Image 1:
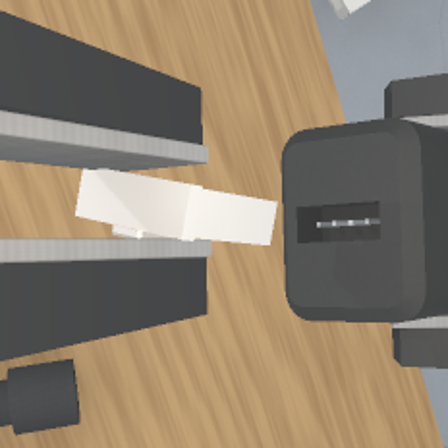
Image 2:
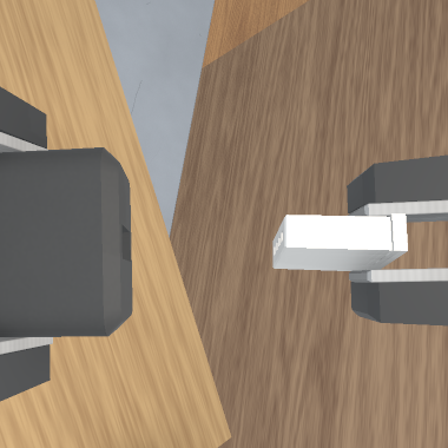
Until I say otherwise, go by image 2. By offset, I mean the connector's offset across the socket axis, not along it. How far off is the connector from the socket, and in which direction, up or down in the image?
0.6 mm down
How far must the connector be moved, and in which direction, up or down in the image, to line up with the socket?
0.6 mm up
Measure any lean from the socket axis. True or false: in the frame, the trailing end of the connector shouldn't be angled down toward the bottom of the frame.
True
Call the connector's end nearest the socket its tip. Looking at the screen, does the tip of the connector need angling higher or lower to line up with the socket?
Lower
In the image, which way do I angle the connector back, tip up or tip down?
Tip down
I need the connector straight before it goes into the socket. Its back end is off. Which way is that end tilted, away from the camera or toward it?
Toward the camera.
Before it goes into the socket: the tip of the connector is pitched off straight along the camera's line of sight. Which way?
Away from the lens
